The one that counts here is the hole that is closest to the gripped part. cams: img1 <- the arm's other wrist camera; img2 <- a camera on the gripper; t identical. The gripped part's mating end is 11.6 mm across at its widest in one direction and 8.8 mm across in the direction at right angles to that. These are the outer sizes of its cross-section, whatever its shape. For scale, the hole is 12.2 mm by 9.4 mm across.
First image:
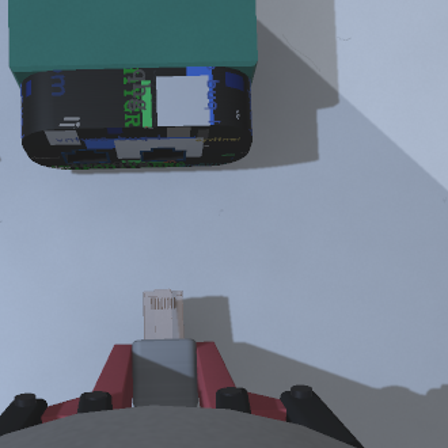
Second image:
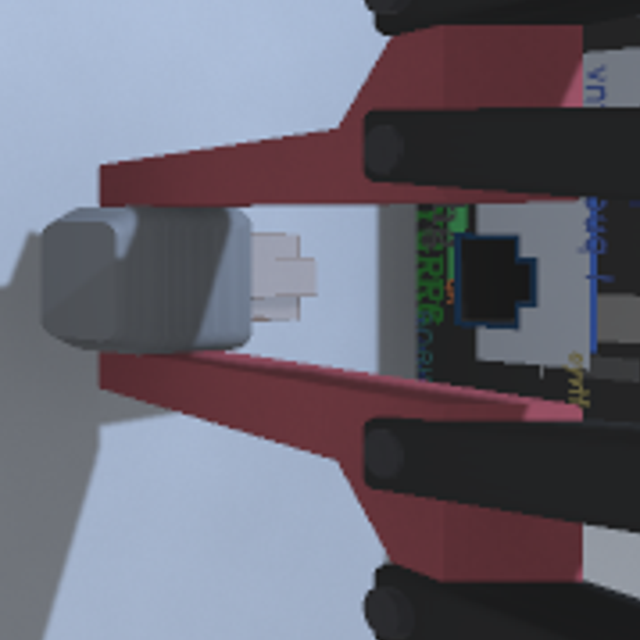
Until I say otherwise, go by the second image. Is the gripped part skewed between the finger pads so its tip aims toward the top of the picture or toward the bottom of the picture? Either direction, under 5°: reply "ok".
ok

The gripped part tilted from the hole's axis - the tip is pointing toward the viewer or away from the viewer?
away

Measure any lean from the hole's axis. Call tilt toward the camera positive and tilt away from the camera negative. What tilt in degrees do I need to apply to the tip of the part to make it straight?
+6°

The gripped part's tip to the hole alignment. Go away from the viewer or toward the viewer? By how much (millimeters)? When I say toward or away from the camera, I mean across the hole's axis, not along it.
toward, 0.1 mm
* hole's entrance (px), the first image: (163, 155)
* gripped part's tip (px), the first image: (162, 293)
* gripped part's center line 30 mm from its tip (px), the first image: (165, 393)
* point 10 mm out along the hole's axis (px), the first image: (164, 188)
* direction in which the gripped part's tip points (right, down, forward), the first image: [-0.03, -0.99, 0.16]
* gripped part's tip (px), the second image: (275, 275)
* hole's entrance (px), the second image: (487, 280)
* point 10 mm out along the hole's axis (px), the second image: (439, 281)
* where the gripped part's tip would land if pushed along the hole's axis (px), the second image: (485, 271)
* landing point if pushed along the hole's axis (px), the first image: (158, 156)
